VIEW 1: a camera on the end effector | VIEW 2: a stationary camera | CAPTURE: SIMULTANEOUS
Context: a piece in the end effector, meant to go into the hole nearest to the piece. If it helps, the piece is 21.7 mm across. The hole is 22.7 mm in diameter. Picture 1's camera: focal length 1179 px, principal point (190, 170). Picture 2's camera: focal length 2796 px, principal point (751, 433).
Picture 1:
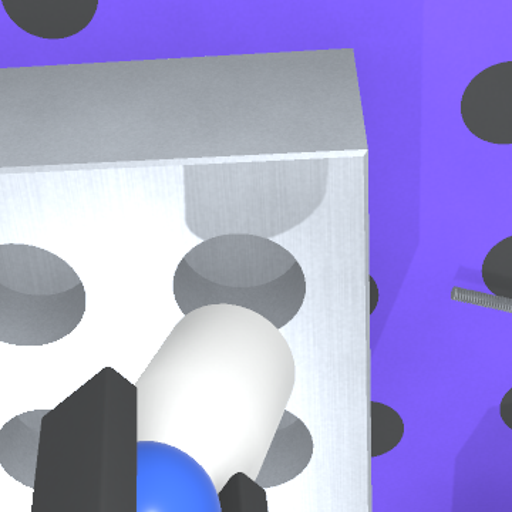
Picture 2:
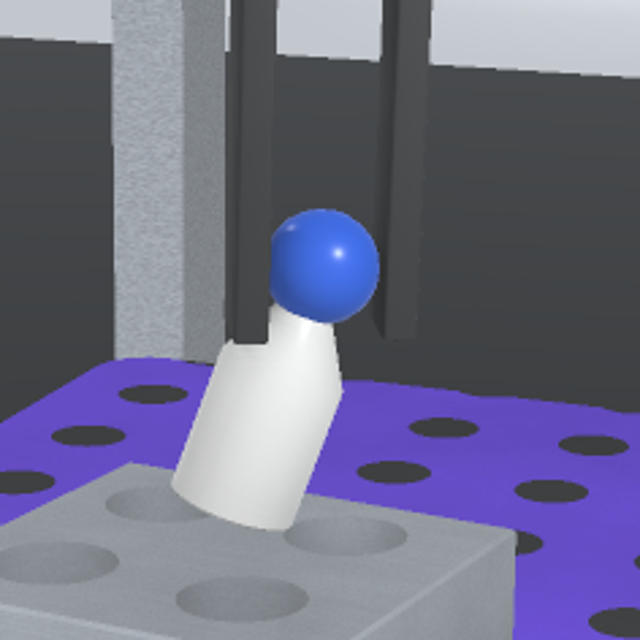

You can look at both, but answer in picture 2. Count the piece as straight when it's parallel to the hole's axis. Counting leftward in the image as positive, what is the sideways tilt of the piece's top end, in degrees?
-19.6°
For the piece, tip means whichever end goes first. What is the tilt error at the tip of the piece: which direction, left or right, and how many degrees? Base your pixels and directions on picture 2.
Left, 19.6°
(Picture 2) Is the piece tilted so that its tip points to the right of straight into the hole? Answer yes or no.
no
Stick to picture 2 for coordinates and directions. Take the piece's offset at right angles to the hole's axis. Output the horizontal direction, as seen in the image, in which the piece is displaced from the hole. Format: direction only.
left
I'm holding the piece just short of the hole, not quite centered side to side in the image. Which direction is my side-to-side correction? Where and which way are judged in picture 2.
Rightward.
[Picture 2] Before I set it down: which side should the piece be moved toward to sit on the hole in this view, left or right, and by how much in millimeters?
Right, 2.0 millimeters
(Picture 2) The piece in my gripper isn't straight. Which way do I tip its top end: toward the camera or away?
Toward the camera.
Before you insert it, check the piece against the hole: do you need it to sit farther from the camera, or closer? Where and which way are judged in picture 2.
Closer
